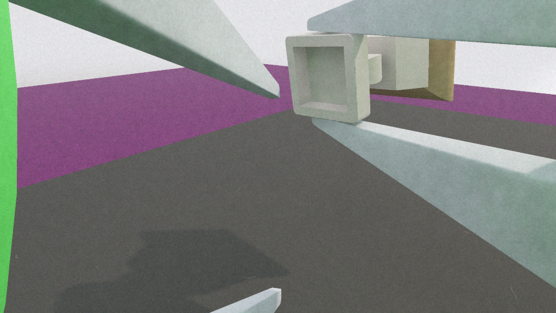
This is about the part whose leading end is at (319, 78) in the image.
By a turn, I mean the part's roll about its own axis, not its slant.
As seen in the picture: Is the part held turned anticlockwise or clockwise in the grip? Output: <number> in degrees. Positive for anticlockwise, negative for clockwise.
4.0
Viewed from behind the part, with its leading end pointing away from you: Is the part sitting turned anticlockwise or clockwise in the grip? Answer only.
clockwise
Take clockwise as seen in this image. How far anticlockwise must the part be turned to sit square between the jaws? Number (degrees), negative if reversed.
-4.0
